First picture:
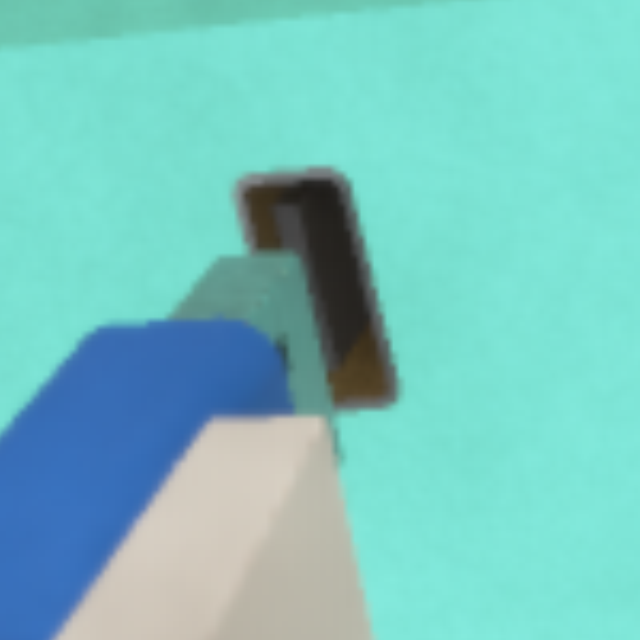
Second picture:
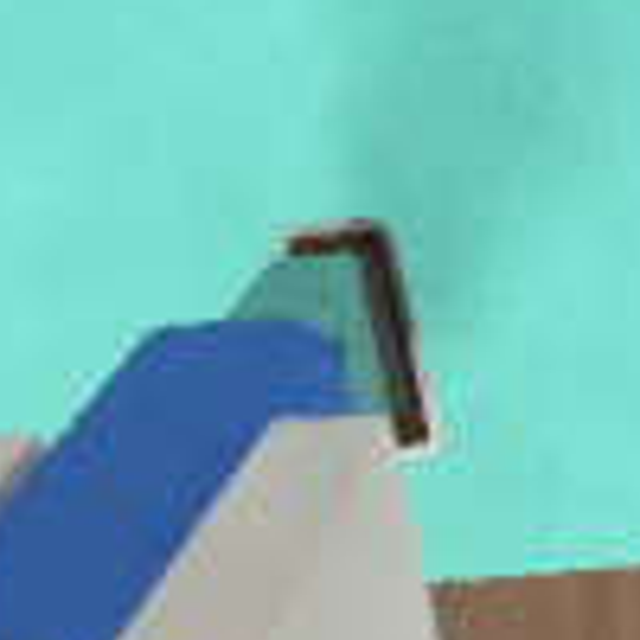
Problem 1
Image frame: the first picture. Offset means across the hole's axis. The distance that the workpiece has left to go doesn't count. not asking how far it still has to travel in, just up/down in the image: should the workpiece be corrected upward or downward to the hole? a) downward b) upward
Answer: b
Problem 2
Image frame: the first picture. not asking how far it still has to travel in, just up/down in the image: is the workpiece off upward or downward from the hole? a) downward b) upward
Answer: a
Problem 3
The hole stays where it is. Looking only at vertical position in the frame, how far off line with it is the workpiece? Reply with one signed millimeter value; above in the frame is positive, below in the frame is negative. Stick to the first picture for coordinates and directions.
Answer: -1.4 mm
